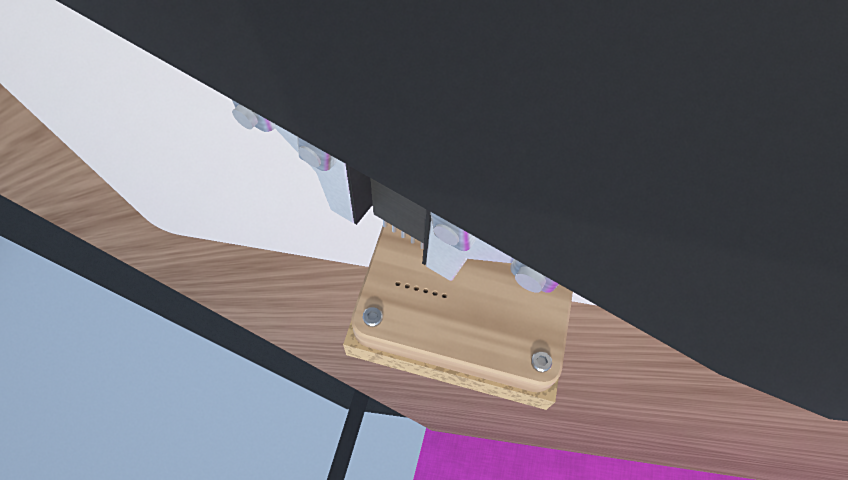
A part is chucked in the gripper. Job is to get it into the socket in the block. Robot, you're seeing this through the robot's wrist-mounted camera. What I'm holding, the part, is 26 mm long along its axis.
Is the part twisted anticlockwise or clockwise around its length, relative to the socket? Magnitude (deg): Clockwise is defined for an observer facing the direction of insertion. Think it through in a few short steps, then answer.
Across its leading end, its midline runs from [383, 224] to [433, 253]
Matched to the socket, that would run from [380, 231] to [436, 246]
So it's rolled about 18° clockwise
Final answer: 18° clockwise
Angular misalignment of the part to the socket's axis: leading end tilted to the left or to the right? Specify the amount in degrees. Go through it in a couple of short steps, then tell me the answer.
Leading end at [408, 238]
10 mm back along its center line: [408, 216]
If it were straight, that would be at [408, 216]
The difference has a component of 0.0 px to the left
At about 4.72 px/mm, that's 0.0 / 4.72 = 0.0 mm
Its tail end leans asin(0.0 / 10) = 0° that way
Final answer: 0°
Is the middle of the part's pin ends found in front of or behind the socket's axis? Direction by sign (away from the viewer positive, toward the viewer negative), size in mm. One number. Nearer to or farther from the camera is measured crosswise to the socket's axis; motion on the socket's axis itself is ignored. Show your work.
Leading end at [408, 238], socket at [421, 289]
Gap along the axis ≈ 23.8 mm
Pushed straight in, it lands at [406, 280]
Its miss has a component of 7.9 px away from the viewer
Scale that way ≈ 3.49 px/mm
Offset = 7.9 / 3.49 = 2.3 mm
Final answer: 2.3
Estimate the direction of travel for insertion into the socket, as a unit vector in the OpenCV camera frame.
[-0.03, 0.48, 0.88]
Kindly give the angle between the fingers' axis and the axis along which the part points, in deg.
0
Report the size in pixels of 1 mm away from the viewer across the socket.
3.5
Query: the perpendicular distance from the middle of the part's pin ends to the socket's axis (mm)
4.5
